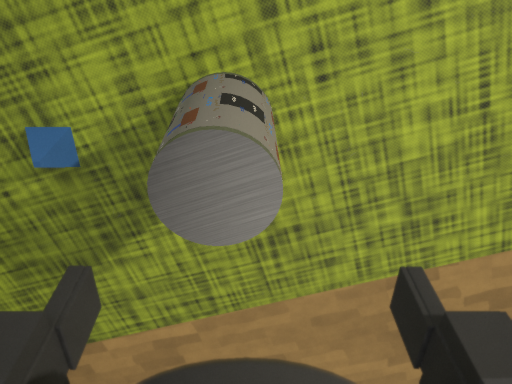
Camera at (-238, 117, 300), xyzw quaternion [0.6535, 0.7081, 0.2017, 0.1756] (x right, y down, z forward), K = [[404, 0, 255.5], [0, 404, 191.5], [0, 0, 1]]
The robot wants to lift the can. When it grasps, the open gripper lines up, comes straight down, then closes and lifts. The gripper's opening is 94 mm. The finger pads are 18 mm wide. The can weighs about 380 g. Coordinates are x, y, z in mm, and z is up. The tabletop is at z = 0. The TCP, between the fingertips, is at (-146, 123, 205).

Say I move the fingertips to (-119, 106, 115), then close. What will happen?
The fingers miss it, and close on air.

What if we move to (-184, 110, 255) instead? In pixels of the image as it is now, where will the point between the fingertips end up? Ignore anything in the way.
(178, 330)

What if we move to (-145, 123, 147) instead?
(247, 194)

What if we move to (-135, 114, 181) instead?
(219, 261)

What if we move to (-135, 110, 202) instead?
(205, 301)

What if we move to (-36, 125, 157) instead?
(235, 369)

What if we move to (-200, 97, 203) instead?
(157, 117)

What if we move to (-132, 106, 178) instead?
(200, 259)
